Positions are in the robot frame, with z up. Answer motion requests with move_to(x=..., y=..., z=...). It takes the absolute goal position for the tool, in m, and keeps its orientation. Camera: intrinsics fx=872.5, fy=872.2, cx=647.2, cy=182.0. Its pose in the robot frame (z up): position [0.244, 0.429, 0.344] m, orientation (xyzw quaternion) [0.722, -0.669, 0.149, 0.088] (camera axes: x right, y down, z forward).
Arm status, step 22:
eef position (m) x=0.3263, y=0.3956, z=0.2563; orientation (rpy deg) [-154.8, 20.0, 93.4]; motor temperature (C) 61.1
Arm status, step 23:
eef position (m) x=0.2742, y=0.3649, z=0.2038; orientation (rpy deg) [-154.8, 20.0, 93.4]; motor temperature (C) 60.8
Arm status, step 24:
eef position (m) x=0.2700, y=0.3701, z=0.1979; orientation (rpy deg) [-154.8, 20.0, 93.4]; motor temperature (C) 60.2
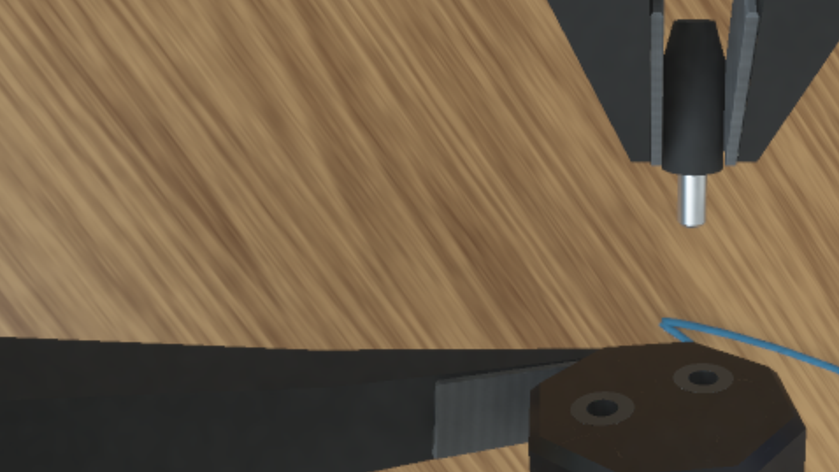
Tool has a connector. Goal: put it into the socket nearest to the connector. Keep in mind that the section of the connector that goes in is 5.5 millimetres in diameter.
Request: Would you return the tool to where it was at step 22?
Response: move_to(x=0.3263, y=0.3956, z=0.2563)

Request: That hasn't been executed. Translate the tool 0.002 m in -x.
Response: move_to(x=0.2680, y=0.3701, z=0.1979)

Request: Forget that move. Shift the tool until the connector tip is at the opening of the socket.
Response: move_to(x=0.2412, y=0.3637, z=0.1923)
